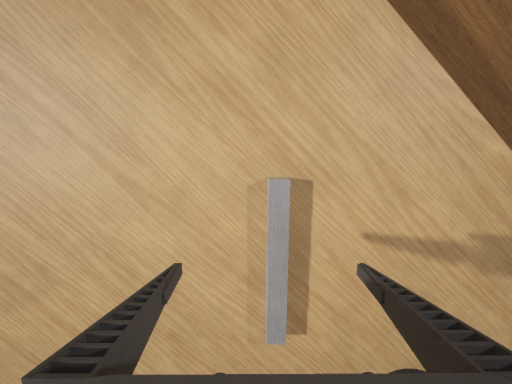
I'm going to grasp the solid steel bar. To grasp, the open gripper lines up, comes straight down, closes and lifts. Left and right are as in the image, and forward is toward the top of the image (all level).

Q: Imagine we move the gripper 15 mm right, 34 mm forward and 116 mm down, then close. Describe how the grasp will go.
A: It swings in the fingers, since they grip too far from its center of mass.
